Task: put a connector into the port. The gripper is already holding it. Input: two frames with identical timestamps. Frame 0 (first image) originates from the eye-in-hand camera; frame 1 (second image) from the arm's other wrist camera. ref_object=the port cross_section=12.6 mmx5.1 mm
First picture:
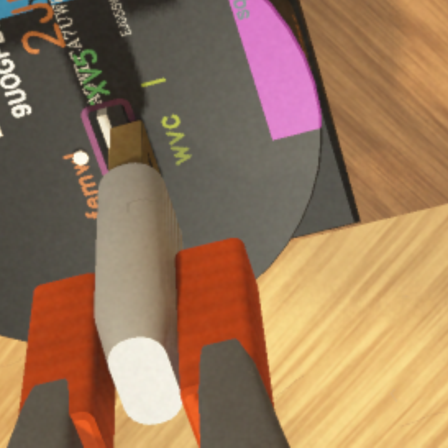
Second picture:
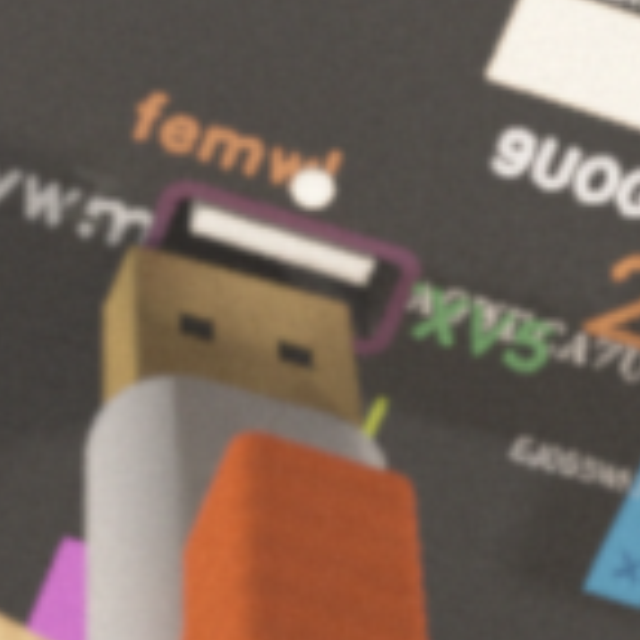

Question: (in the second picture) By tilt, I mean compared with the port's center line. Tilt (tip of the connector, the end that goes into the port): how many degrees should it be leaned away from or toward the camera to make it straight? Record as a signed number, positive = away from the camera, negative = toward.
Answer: 3°
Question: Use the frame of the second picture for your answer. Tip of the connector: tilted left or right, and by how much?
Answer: Left by 2°
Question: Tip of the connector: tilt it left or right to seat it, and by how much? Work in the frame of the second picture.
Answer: Right by 2°
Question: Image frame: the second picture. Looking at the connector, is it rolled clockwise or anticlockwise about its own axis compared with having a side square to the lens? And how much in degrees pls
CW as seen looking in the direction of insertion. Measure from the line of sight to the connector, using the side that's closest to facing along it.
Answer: Clockwise, 23 deg
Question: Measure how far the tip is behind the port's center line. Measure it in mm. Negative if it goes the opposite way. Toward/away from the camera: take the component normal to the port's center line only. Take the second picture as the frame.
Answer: 1.3
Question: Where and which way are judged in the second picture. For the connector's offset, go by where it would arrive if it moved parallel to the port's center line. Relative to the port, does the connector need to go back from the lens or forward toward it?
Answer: Forward toward the lens, 1.3 mm.
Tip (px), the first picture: (138, 162)
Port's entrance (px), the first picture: (118, 146)
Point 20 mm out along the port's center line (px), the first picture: (115, 242)
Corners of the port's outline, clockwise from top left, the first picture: (86, 112), (123, 103), (150, 180), (114, 189)
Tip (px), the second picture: (226, 306)
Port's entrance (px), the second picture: (276, 268)
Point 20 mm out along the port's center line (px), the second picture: (283, 508)
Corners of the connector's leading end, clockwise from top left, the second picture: (131, 241), (349, 303), (318, 370), (103, 310)
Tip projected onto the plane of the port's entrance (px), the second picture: (226, 290)
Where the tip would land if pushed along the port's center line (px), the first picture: (138, 155)
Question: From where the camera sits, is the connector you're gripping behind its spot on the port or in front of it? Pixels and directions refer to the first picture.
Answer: Behind
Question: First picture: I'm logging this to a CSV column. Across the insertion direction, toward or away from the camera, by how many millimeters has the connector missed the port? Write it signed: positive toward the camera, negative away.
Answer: -1.3
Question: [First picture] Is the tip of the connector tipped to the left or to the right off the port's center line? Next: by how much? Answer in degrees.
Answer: Left, 1 deg
